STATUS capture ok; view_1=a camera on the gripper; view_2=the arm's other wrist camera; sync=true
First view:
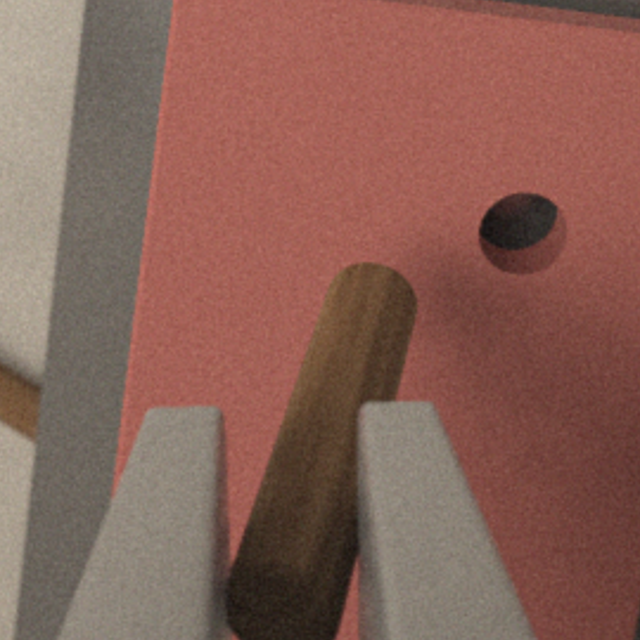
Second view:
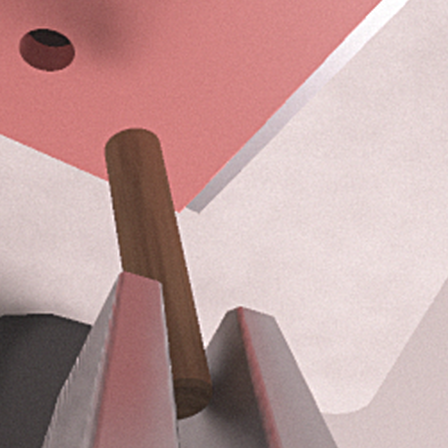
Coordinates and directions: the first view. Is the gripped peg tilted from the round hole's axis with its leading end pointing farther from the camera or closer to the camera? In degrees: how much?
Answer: 3° closer

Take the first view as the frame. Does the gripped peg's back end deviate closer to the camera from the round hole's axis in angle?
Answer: No

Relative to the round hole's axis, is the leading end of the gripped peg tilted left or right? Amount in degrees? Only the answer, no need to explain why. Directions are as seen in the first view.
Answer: 13° right
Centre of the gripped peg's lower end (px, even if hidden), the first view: (373, 299)
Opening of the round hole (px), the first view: (522, 233)
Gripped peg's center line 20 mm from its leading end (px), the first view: (322, 471)
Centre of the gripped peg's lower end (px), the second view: (131, 145)
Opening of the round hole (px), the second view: (46, 50)
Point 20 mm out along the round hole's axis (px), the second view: (15, 173)
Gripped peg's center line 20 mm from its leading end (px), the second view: (157, 287)
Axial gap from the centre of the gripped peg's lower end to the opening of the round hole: 10.8 mm
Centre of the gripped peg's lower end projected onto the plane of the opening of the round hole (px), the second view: (140, 82)
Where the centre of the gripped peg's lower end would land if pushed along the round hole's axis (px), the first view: (365, 237)

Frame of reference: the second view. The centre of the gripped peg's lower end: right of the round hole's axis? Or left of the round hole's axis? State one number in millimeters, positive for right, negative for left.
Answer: 12.1

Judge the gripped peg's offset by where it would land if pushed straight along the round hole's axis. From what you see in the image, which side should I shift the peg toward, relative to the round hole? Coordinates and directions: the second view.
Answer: The left
